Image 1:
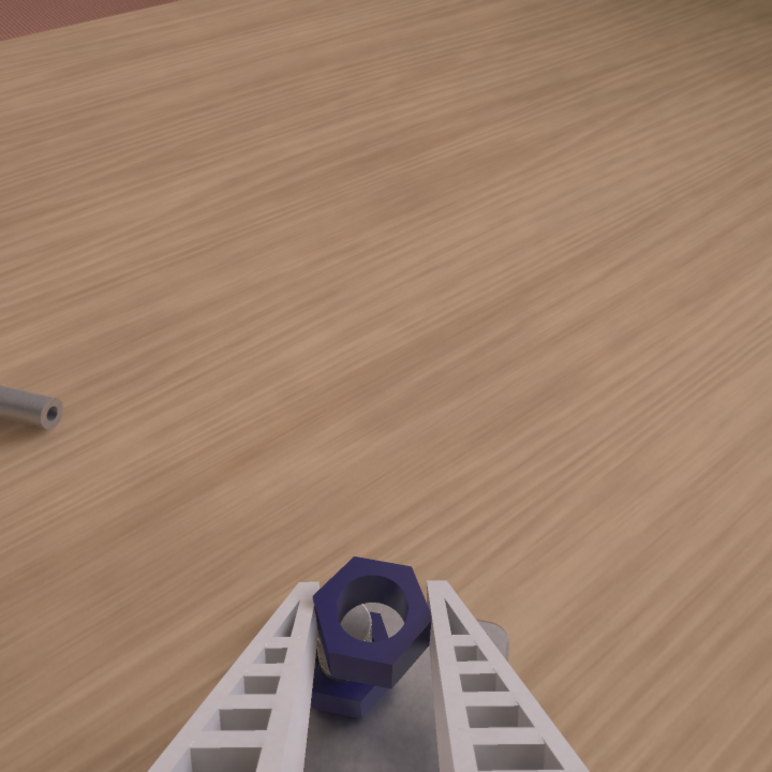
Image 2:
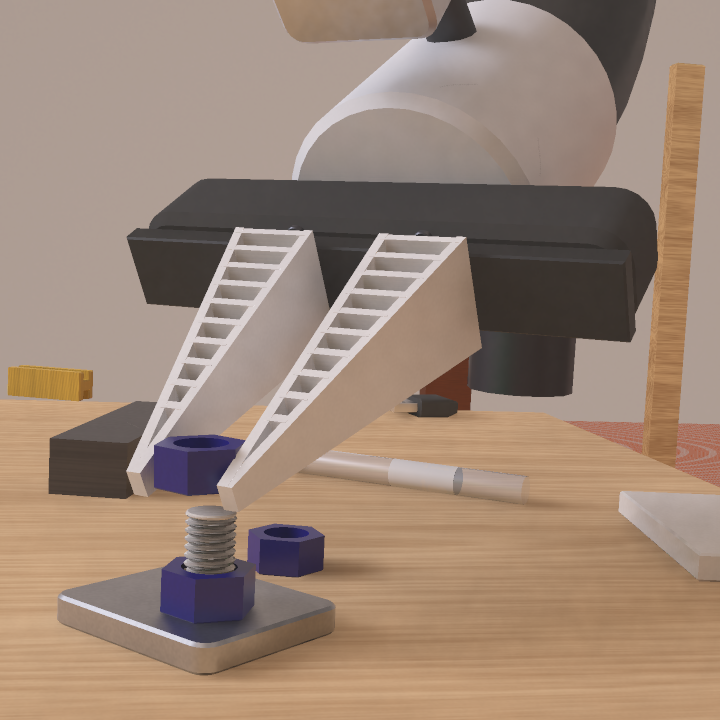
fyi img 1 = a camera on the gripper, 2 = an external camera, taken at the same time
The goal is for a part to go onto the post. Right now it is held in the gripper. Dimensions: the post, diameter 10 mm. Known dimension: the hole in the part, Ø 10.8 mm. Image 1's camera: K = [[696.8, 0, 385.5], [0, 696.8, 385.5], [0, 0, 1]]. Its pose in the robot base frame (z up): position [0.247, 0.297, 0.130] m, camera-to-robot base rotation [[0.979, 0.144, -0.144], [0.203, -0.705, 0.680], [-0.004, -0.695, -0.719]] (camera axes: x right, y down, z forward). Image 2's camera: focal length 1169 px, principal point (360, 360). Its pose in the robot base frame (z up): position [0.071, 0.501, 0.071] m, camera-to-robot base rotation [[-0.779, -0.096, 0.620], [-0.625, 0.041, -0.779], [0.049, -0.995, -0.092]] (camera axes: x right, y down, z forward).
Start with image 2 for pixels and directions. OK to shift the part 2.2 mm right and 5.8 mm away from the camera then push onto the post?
No. That move goes the wrong way. Move the part 2.2 mm right and 5.8 mm toward the camera. Then guide it straight on.
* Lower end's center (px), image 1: (372, 634)
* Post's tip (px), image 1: (342, 622)
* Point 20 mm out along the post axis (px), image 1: (335, 560)
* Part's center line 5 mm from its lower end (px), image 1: (372, 618)
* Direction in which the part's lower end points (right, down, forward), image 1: [-0.01, 0.72, 0.70]
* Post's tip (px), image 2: (211, 510)
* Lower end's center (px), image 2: (200, 485)
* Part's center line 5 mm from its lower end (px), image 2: (201, 460)
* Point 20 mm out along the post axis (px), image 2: (215, 406)
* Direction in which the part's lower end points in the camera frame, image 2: [-0.02, 0.99, 0.12]
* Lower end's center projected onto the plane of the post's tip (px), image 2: (200, 503)
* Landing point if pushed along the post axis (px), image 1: (372, 643)
